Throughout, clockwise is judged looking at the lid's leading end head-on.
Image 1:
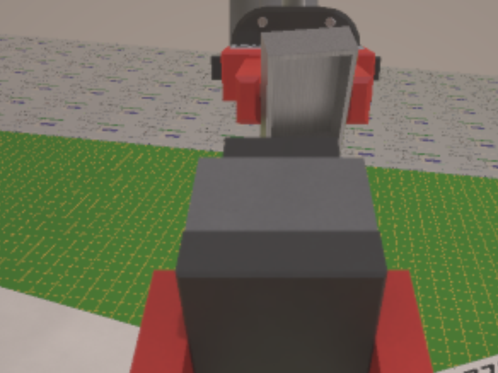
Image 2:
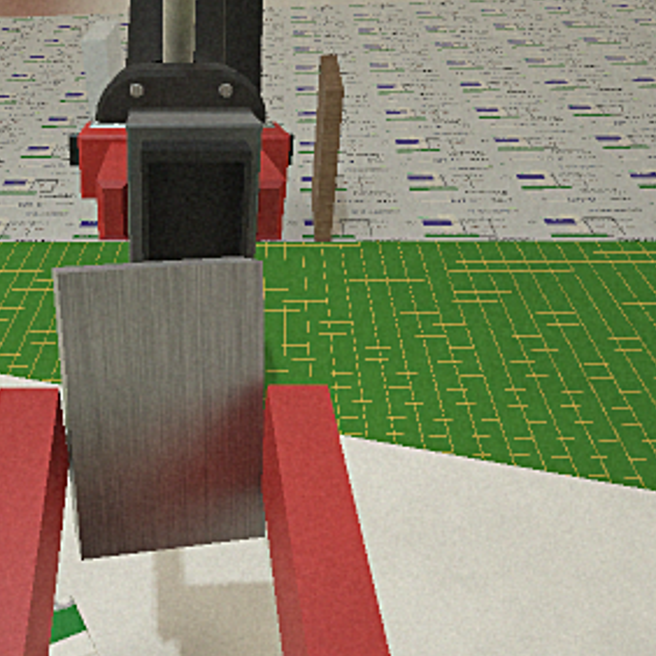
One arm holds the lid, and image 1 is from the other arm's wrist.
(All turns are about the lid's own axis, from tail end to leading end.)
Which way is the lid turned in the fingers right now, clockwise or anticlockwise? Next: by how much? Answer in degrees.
Clockwise, 2°

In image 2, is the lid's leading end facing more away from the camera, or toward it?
Away
